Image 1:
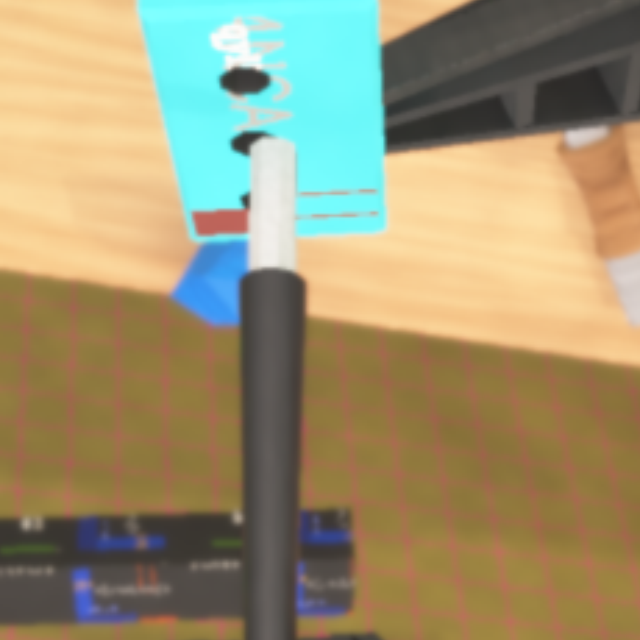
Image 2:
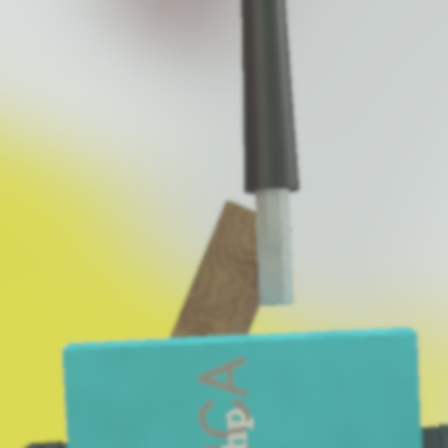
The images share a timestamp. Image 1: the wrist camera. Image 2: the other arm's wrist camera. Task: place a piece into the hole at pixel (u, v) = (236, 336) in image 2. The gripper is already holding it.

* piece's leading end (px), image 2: [276, 304]
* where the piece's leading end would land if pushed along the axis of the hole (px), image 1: [273, 113]
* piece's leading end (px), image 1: [273, 148]

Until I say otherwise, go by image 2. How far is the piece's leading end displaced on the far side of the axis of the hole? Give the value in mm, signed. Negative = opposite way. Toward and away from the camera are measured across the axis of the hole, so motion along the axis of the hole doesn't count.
-2
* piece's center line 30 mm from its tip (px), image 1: [271, 510]
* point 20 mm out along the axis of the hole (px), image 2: [227, 143]

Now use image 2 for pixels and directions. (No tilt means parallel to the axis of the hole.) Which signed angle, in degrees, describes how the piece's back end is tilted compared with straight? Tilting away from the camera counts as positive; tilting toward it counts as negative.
+2°

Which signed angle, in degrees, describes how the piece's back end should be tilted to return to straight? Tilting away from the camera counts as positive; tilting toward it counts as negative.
-2°
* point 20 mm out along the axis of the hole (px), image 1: [259, 373]
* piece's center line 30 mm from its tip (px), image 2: [263, 11]
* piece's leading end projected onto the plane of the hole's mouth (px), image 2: [278, 334]
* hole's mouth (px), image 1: [254, 143]
